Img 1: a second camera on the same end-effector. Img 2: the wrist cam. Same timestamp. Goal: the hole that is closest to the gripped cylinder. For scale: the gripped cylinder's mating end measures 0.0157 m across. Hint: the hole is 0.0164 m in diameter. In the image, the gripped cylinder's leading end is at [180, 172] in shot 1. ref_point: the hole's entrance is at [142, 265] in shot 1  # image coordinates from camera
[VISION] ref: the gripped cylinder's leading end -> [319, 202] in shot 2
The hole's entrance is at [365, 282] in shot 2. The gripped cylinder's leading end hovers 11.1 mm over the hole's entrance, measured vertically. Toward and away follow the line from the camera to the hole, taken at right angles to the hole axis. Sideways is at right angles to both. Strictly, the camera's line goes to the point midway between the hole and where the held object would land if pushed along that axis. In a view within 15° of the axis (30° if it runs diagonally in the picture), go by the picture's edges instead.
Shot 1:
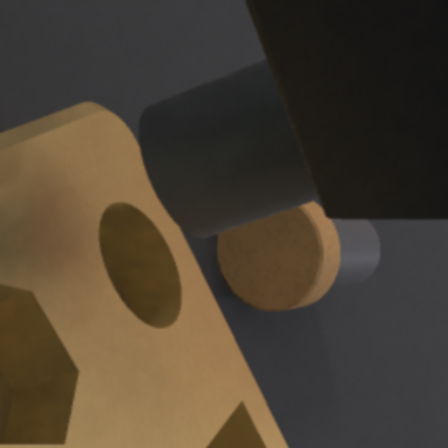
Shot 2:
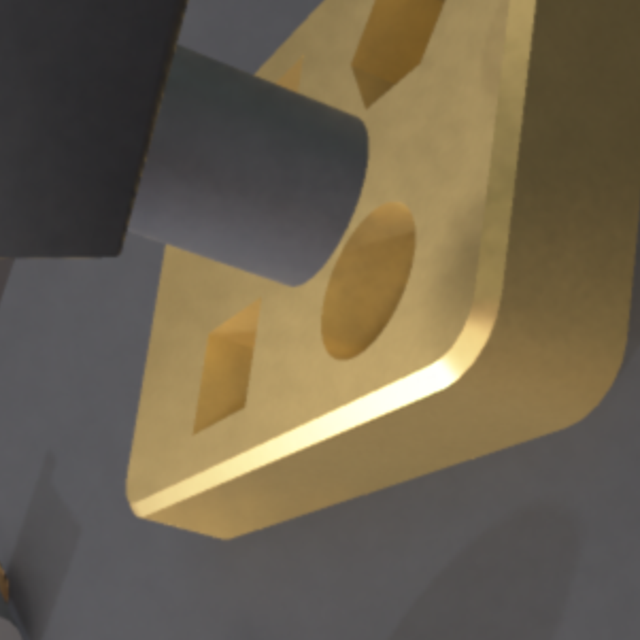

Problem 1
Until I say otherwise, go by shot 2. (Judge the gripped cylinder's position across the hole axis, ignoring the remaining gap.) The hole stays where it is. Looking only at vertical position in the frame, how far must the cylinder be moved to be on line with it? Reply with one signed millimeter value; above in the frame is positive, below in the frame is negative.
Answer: -5 mm
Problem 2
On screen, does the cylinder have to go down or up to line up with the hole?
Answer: Down
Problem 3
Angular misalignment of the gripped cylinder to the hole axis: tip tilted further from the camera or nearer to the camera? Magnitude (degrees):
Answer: Nearer, 0.9 deg
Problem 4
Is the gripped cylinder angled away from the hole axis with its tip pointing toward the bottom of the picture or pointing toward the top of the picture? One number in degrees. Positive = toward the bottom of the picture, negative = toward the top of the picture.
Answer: -0.2
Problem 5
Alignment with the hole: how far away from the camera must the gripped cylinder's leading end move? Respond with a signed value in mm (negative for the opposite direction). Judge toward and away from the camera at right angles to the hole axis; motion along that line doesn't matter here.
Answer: 7
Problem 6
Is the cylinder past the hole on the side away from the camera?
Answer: No
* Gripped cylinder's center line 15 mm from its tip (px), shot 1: [291, 131]
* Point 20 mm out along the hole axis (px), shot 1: [279, 217]
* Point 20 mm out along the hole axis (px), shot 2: [191, 219]
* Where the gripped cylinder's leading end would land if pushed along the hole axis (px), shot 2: [419, 240]
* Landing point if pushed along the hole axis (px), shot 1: [104, 201]
